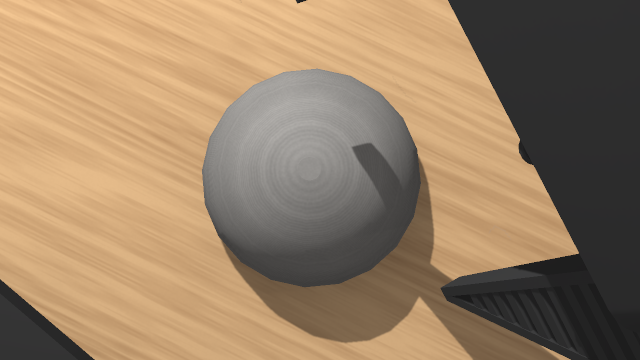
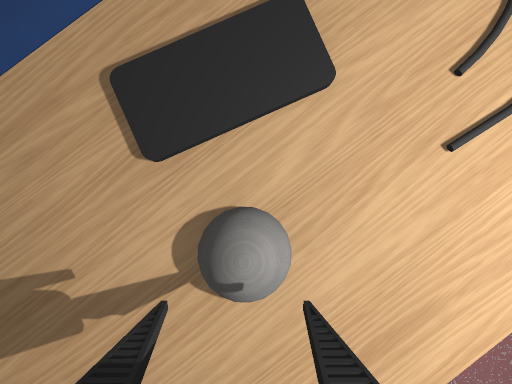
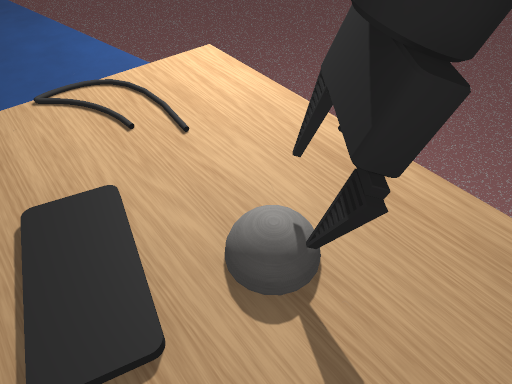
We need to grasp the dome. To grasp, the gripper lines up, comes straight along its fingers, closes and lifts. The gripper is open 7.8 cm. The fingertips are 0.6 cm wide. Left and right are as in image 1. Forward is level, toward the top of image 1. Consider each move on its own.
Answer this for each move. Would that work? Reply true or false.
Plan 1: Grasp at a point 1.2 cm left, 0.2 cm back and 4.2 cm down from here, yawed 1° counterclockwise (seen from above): false
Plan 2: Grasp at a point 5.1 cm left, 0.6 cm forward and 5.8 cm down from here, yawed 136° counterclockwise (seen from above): false
